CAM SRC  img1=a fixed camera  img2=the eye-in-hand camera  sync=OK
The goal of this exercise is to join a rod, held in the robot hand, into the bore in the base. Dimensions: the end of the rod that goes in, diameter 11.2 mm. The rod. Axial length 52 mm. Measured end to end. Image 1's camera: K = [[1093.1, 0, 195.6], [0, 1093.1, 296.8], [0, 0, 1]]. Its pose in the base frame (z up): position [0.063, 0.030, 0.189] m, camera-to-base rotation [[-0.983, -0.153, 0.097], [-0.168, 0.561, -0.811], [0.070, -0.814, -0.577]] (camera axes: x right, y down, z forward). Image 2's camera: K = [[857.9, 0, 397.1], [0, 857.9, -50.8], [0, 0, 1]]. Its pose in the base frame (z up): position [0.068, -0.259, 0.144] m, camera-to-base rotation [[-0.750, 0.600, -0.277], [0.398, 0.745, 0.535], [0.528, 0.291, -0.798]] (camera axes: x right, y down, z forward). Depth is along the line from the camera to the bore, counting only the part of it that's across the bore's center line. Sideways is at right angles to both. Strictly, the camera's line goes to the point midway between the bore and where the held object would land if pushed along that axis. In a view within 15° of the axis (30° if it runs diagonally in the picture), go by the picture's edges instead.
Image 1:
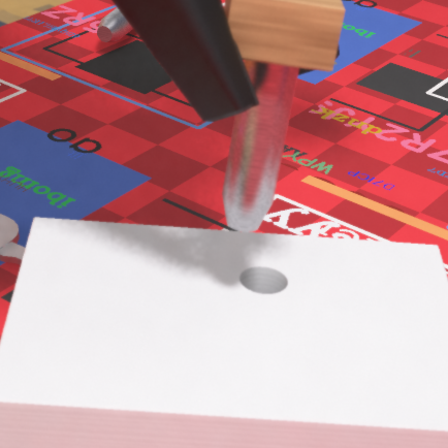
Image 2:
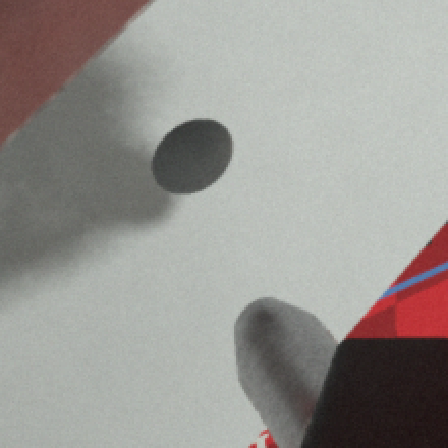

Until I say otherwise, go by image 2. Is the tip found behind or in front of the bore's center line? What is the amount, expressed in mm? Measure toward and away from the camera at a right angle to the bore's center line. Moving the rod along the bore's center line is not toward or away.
Behind, 11.4 mm
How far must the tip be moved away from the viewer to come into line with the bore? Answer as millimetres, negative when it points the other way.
-11.4
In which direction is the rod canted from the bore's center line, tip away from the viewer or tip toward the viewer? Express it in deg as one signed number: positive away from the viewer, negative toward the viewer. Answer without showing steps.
+7
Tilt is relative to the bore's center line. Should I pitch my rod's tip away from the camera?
No.
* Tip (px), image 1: [242, 224]
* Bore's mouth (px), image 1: [263, 280]
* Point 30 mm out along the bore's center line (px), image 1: [278, 168]
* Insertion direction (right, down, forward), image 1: [-0.07, 0.81, 0.58]
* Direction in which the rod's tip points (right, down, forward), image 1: [-0.14, 0.86, 0.49]
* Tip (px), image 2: [260, 323]
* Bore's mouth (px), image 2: [193, 157]
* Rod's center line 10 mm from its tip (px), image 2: [294, 371]
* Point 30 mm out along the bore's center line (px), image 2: [285, 288]
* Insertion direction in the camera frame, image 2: [-0.53, -0.29, 0.80]
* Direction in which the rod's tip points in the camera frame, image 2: [-0.52, -0.18, 0.83]
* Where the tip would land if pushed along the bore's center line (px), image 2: [201, 230]
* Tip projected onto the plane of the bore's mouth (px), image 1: [234, 302]
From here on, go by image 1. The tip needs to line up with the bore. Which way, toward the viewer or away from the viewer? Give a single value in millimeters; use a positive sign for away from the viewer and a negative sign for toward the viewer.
+10.6
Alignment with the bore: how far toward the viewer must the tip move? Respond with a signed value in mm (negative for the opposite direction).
-10.6
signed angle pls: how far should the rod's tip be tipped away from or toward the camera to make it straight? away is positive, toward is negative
+6°
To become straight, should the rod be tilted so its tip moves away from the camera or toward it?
It should be tilted so its tip moves away from the camera.
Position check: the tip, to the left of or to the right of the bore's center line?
Left
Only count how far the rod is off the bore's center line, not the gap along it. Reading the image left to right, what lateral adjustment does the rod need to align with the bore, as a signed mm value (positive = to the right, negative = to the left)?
+6.3 mm
